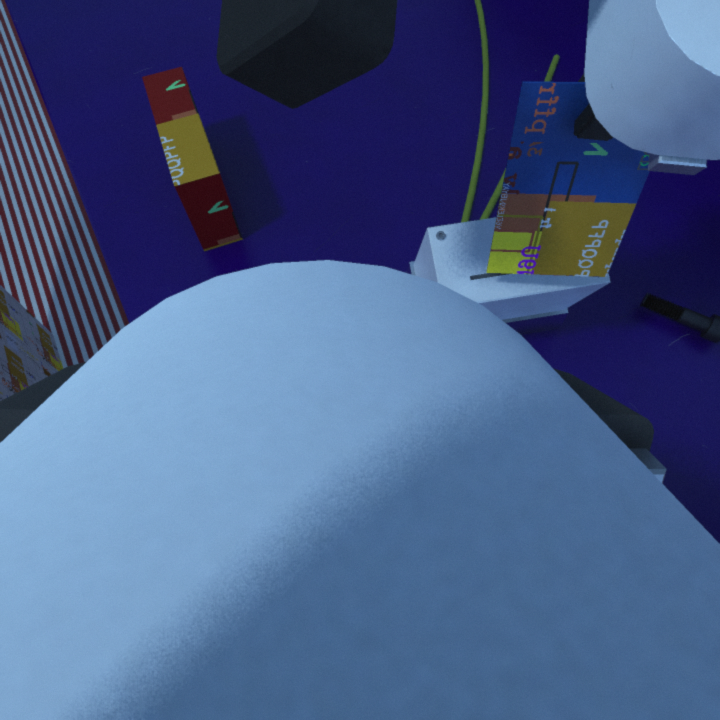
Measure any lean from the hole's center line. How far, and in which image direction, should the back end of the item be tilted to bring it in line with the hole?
2.7° to the right
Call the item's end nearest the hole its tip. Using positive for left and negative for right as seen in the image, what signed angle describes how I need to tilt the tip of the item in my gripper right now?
2.7°
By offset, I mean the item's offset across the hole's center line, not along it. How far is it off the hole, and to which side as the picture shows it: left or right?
4.2 mm to the right
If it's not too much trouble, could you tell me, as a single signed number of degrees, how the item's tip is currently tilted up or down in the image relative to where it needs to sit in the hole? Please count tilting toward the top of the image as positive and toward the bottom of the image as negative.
-32.2°
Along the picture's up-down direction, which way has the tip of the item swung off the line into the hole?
Downward
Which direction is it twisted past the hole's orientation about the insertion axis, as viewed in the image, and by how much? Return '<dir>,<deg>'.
clockwise,14.5
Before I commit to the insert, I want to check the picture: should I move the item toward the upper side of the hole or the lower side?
Move it toward the upper side in the picture.
